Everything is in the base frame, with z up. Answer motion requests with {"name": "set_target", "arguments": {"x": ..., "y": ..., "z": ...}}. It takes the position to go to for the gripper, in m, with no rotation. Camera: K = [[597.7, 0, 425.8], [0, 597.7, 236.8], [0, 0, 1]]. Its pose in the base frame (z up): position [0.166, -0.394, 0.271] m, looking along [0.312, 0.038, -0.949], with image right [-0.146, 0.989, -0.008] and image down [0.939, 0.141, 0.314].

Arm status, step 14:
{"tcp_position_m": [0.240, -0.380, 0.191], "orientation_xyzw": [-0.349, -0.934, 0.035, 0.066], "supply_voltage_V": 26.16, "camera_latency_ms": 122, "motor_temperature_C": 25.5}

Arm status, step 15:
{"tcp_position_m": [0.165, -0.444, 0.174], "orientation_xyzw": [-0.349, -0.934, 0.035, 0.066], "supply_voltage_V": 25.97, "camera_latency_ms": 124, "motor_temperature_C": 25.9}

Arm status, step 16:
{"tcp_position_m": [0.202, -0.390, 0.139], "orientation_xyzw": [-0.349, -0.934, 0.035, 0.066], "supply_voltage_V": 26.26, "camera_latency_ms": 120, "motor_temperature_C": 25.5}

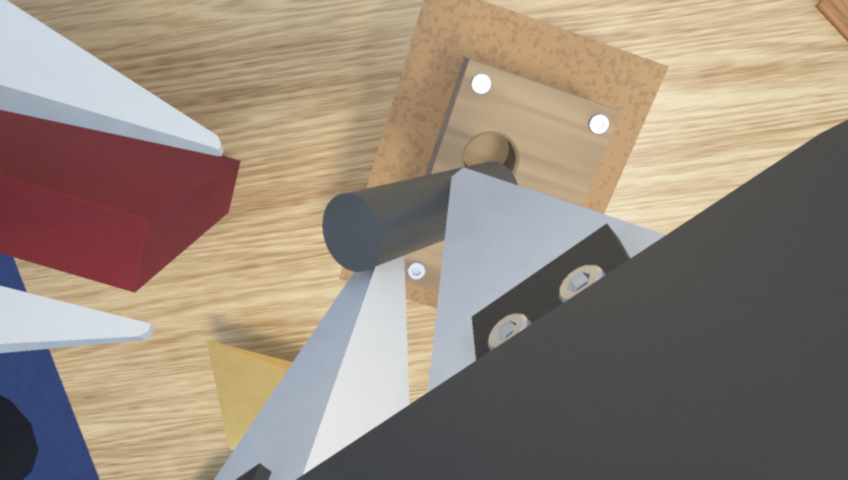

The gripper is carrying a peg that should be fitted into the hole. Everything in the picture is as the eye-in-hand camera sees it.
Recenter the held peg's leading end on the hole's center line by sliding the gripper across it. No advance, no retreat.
{"name": "set_target", "arguments": {"x": 0.199, "y": -0.388, "z": 0.139}}

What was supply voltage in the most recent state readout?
26.26 V
